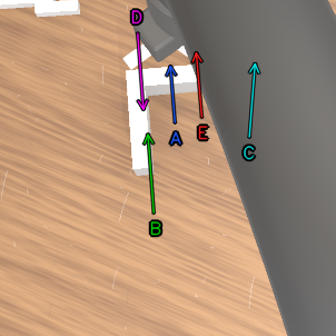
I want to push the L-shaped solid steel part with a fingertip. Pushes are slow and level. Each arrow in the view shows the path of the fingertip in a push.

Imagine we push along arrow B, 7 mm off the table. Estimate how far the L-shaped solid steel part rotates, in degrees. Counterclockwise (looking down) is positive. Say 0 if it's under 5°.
-14
